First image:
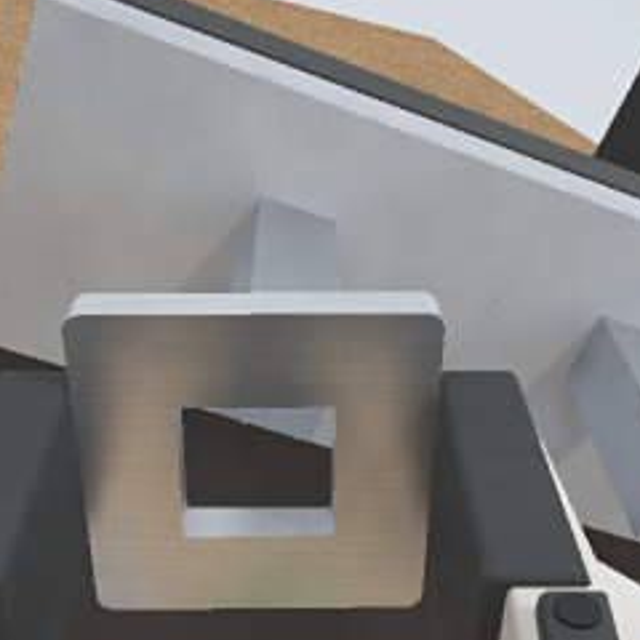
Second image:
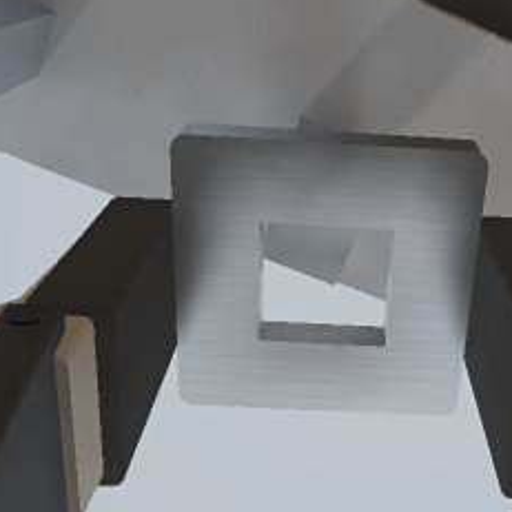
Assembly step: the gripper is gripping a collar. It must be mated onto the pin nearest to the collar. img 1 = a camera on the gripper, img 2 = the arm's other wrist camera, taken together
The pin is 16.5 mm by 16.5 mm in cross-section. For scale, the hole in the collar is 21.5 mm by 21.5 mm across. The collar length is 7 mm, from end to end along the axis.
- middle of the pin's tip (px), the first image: (280, 387)
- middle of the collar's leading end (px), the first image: (257, 447)
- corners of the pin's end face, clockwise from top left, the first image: (247, 328), (347, 360), (310, 441), (215, 412)
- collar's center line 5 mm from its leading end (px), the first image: (257, 466)
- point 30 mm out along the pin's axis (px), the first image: (276, 503)
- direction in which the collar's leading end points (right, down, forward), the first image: [-0.01, -0.52, 0.86]
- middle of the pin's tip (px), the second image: (311, 234)
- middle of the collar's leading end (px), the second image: (326, 268)
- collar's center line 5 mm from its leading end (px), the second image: (324, 281)
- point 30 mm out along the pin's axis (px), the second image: (305, 299)
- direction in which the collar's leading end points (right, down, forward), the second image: [-0.02, -0.42, 0.91]
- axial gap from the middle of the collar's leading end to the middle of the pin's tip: 16.9 mm
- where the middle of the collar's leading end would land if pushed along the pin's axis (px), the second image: (327, 234)
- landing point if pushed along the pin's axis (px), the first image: (261, 386)
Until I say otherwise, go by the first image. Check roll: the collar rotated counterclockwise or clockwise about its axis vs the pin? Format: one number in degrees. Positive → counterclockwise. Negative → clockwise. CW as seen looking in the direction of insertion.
20
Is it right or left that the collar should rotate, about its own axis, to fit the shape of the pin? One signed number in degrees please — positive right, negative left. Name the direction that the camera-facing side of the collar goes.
20
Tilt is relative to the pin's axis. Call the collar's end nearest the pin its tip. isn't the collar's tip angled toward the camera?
no
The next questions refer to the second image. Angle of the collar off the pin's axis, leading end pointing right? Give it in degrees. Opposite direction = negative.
1
